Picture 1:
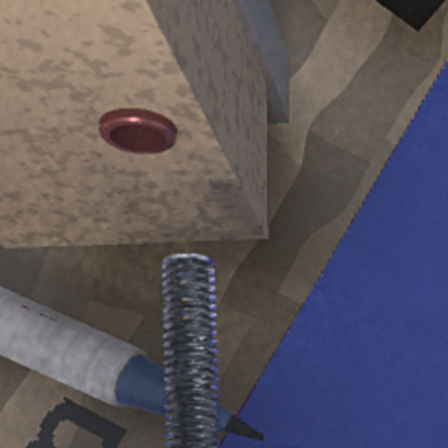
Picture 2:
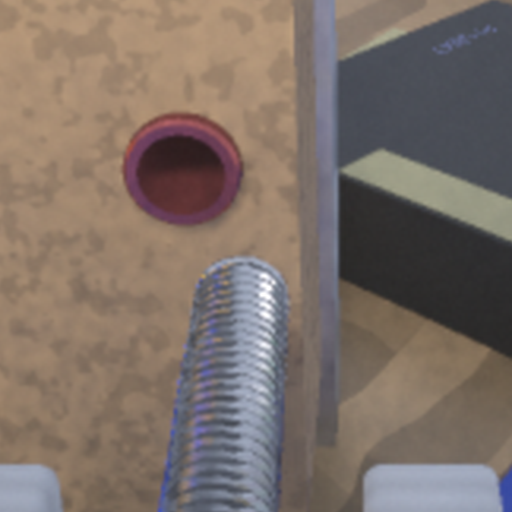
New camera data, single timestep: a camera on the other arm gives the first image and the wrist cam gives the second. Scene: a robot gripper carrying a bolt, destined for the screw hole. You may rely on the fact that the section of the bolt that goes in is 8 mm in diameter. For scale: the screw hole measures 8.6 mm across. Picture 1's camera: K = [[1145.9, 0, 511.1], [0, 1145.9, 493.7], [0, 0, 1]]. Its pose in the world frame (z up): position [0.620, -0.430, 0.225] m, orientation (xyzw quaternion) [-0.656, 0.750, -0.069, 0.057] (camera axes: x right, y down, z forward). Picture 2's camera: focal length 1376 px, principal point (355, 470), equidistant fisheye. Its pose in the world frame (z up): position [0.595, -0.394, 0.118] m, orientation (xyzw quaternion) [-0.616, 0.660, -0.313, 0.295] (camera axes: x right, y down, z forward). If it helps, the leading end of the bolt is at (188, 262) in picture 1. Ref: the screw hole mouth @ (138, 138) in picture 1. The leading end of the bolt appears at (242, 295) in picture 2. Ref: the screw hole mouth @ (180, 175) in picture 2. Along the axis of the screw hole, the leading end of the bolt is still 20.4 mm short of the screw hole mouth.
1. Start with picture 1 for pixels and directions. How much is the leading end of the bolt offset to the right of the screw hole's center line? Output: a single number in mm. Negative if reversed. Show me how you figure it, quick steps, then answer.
Tip at (188, 262), screw hole at (138, 138)
Gap along the axis ≈ 20.4 mm
Pushed straight in, it lands at (189, 139)
Its miss has a component of 51.5 px to the right
Scale that way ≈ 6.73 px/mm
Offset = 51.5 / 6.73 = 7.7 mm
So: 7.7
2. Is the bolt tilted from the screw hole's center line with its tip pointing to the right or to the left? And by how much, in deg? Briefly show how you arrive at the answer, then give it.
Tip at (188, 262)
20 mm back along its center line: (191, 387)
If it were straight, that would be at (187, 388)
The difference has a component of 4.2 px to the right
At about 6.93 px/mm, that's 4.2 / 6.93 = 0.6 mm
Its tail end leans asin(0.6 / 20) = 2° that way, so its tip points to the left
So: Left, 2 degrees
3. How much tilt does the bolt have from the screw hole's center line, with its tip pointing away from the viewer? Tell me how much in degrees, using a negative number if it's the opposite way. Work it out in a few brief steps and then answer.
If it were straight, the bolt would be seen about 68° from end-on
It's seen about 67° from end-on
Its tail end leans 68 - 67 = 1° toward the viewer, so its tip points away from the viewer
So: 1
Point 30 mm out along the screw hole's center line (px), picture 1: (134, 322)
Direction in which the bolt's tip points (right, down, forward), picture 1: [-0.08, -0.98, 0.20]
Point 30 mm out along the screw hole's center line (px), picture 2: (129, 352)
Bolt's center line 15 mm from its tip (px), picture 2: (230, 400)
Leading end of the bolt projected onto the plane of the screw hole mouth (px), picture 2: (262, 182)
